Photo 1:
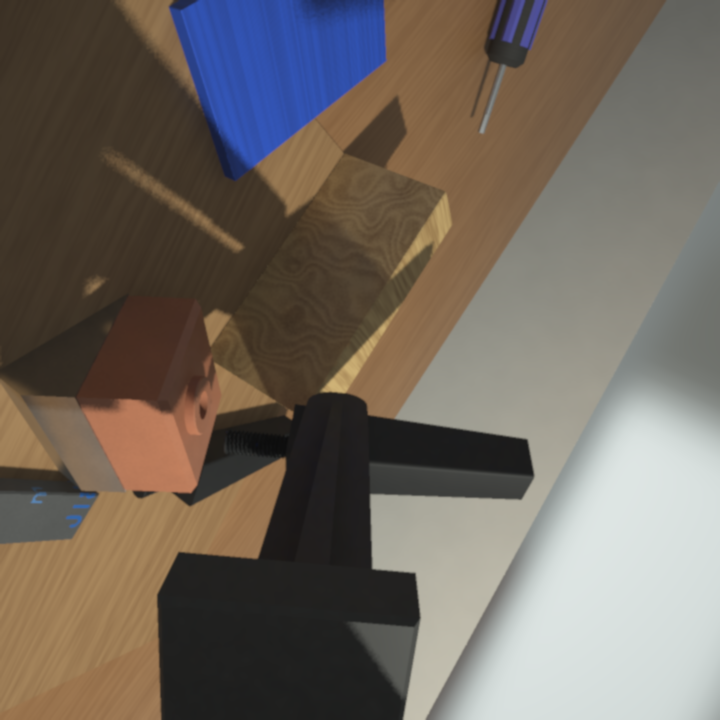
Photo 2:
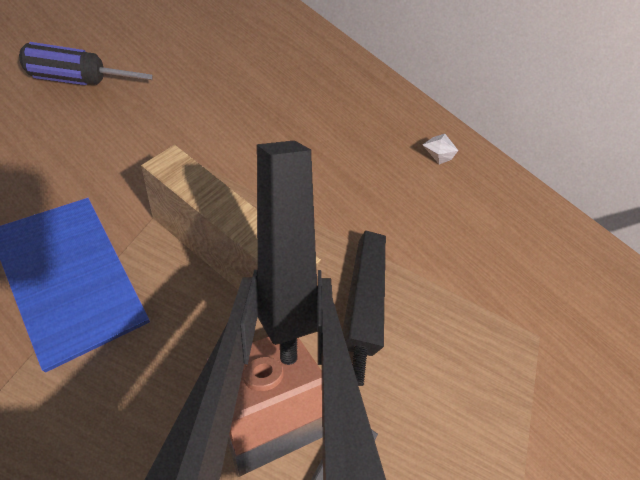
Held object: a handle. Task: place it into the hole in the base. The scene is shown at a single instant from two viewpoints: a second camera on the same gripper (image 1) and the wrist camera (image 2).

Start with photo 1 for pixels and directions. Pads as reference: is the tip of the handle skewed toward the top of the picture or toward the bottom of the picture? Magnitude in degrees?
0°

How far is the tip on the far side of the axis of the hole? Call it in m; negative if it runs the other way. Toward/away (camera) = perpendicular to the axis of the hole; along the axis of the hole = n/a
0.006

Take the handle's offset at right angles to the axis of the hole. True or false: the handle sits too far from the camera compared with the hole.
True

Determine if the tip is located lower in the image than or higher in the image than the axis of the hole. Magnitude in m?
0.011 m lower

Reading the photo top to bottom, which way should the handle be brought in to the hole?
Toward the top

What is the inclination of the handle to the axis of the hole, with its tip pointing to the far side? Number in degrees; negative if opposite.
-1

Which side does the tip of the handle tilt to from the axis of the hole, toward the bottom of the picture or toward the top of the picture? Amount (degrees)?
3° up

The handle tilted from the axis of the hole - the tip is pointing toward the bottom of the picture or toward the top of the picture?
Up
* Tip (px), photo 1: (226, 441)
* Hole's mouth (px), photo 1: (203, 405)
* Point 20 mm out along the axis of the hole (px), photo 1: (268, 408)
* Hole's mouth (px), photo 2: (263, 370)
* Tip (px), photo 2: (288, 358)
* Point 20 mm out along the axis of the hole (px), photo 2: (258, 336)
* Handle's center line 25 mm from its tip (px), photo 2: (287, 314)
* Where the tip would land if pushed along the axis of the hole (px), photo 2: (289, 369)
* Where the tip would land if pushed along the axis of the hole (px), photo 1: (205, 440)

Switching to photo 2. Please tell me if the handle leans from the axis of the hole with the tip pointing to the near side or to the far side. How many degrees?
1° to the far side
